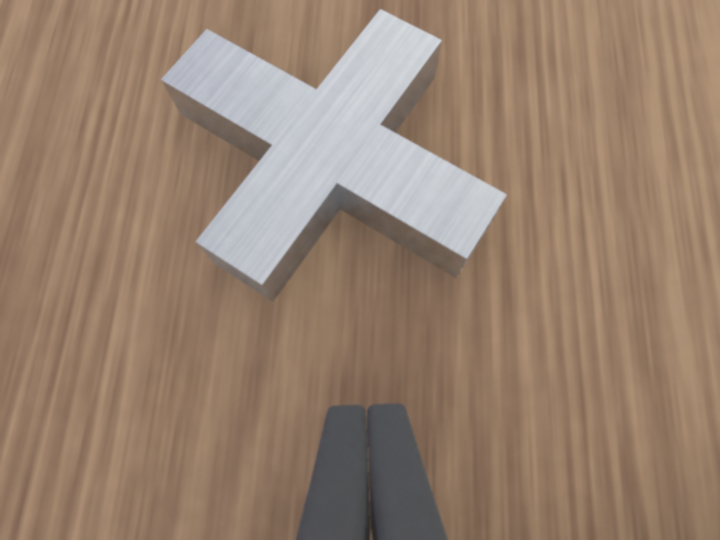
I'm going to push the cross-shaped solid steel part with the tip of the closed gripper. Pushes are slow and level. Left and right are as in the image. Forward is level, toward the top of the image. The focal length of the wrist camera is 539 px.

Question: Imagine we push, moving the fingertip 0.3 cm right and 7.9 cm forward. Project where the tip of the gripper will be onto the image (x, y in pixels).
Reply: (375, 134)

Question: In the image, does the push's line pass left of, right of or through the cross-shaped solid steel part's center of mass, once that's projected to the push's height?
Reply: Right of it

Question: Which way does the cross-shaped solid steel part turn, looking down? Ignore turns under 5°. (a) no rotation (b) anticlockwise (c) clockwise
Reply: b
